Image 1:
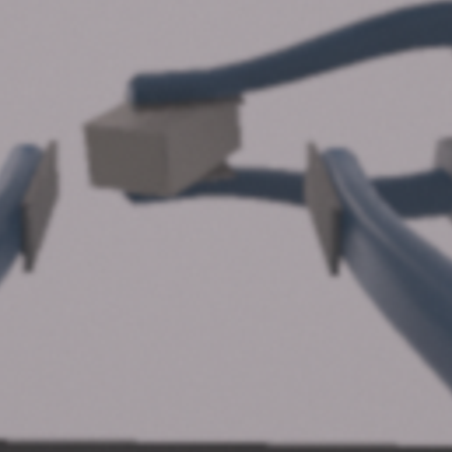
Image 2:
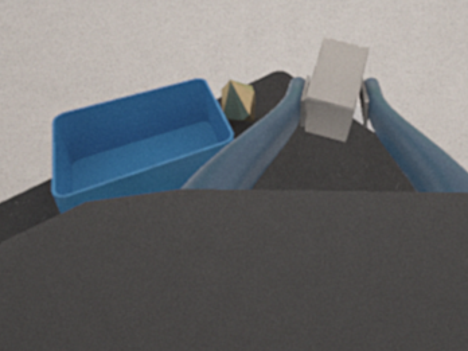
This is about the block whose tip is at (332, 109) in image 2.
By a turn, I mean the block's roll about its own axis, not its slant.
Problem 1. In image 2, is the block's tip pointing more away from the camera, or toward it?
away

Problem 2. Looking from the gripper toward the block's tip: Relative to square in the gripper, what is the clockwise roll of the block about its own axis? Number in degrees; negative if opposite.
14
